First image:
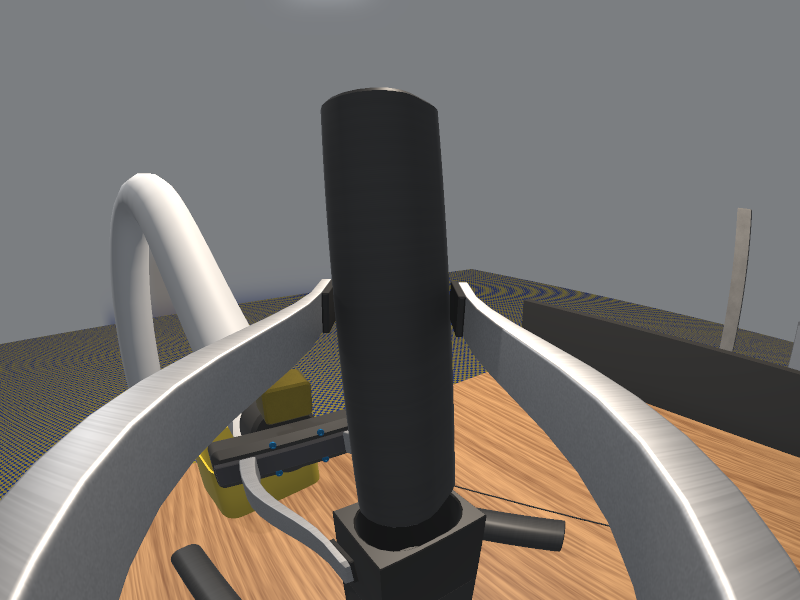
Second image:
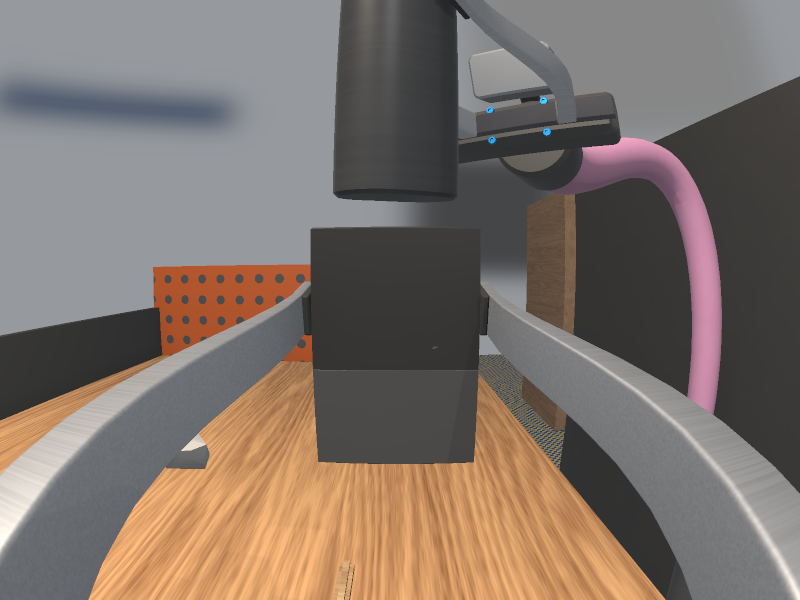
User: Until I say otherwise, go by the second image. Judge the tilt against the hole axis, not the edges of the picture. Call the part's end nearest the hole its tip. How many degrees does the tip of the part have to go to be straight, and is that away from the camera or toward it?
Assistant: 5°, toward the camera
